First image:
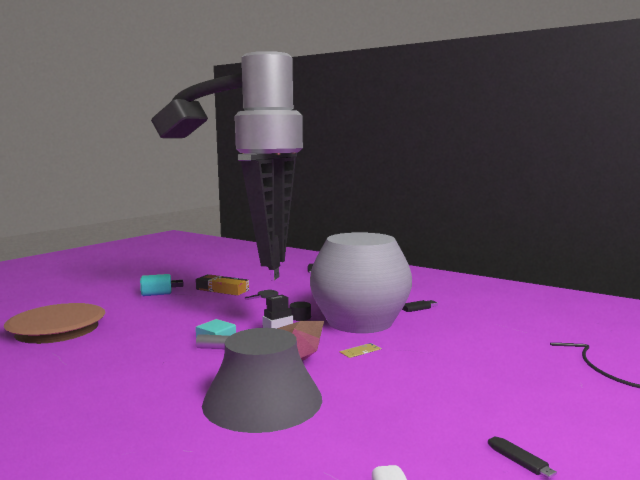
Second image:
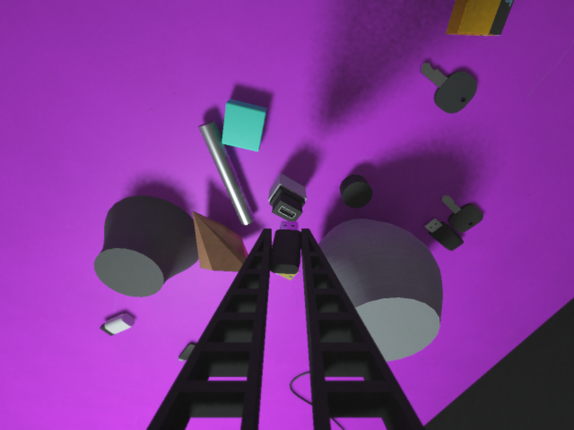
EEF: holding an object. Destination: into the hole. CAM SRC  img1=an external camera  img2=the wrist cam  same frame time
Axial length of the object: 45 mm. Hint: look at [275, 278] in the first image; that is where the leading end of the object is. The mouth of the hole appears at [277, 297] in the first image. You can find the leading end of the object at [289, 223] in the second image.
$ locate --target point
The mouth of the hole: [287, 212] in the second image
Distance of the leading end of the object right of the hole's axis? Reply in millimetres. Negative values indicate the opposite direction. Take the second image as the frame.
2
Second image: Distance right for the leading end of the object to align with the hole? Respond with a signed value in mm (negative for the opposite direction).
-2
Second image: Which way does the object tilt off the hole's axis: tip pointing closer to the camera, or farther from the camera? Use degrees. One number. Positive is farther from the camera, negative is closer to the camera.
0
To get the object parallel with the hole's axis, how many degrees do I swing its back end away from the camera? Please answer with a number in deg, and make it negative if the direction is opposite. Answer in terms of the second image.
0
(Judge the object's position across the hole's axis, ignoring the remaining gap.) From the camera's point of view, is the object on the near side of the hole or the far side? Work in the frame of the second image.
The near side.
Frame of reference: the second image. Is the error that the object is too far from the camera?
No
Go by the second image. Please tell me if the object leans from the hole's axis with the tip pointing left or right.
Right
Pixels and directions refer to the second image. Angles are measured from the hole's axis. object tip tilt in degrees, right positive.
4
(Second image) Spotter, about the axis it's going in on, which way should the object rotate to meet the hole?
Clockwise
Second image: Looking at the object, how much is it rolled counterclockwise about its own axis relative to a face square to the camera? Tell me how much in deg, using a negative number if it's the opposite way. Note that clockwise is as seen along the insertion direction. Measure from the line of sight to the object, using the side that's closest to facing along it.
6
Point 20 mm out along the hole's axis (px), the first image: [276, 279]
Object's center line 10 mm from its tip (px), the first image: [274, 269]
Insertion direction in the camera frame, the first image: [0.01, 0.98, 0.19]
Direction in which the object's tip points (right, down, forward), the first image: [0.04, 0.97, 0.26]
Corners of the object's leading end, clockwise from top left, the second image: [281, 220], [298, 221], [298, 226], [281, 226]
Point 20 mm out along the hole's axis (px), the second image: [287, 227]
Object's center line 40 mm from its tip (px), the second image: [284, 262]
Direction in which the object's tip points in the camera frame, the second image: [0.08, -0.52, 0.85]
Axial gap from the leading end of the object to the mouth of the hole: 20 mm
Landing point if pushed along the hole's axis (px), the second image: [289, 209]
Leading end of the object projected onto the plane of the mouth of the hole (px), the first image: [275, 296]
